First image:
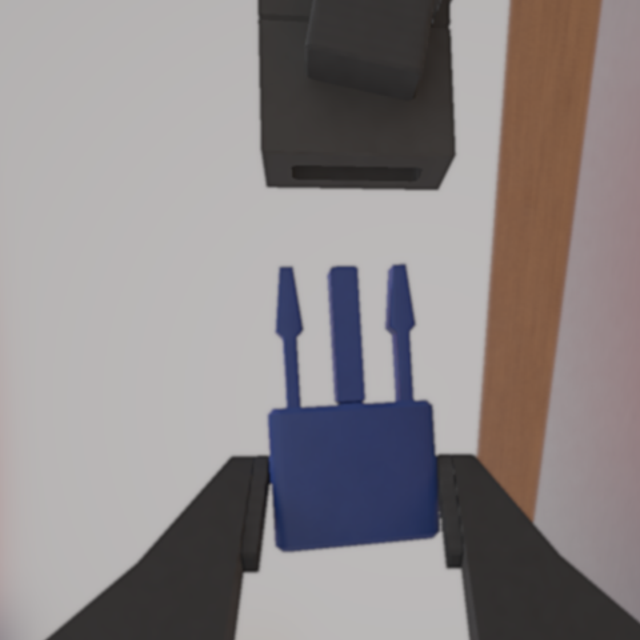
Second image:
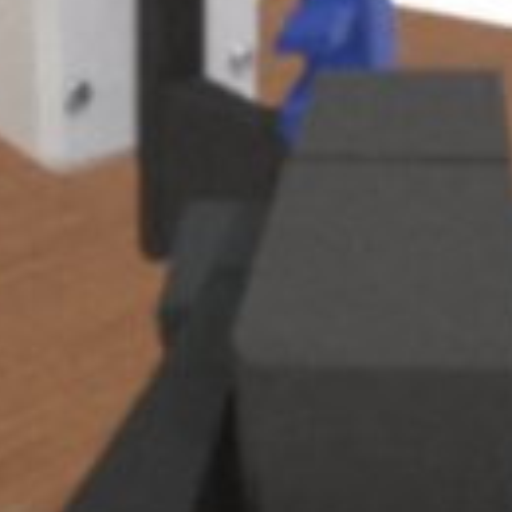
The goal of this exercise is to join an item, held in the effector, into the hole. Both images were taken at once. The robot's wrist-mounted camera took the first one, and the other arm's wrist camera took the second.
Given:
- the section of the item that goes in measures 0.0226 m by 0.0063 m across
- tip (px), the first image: [342, 268]
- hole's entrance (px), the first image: [356, 173]
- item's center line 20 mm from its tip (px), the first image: [349, 391]
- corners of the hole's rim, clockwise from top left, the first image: [291, 165], [423, 167], [417, 181], [292, 179]
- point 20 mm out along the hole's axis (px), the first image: [360, 283]
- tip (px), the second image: [308, 124]
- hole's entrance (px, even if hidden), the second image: [409, 232]
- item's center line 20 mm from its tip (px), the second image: [336, 76]
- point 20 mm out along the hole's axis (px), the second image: [415, 158]
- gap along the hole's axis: 20.3 mm
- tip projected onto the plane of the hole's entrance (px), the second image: [287, 195]
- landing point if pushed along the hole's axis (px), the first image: [338, 146]

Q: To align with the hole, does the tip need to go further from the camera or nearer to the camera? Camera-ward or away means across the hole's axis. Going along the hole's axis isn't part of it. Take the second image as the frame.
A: further

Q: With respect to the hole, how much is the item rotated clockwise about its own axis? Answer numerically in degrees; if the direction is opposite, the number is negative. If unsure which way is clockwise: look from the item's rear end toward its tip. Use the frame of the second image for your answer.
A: 3

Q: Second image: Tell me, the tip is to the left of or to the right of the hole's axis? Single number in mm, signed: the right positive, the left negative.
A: -12.2

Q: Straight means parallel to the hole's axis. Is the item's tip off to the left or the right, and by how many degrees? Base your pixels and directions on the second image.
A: The left, 4°

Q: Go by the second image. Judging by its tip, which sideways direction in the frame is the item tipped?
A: Left

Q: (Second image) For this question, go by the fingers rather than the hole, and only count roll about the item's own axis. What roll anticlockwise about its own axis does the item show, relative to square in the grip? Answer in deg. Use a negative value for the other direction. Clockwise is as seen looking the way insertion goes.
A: -7

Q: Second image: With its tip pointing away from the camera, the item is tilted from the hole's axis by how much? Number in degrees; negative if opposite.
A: -1

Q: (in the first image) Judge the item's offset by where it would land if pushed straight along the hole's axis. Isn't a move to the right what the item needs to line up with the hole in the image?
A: Yes

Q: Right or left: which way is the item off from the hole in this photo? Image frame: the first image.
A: It's off to the left.
